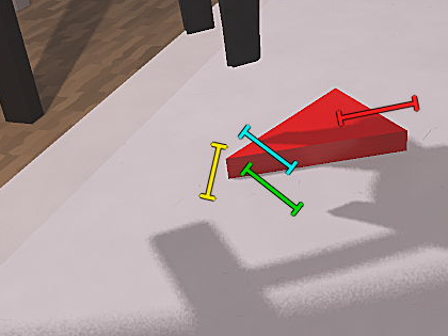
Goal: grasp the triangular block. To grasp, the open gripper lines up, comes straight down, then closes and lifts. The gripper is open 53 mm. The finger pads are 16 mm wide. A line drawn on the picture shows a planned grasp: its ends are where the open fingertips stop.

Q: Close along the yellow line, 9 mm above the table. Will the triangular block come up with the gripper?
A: No
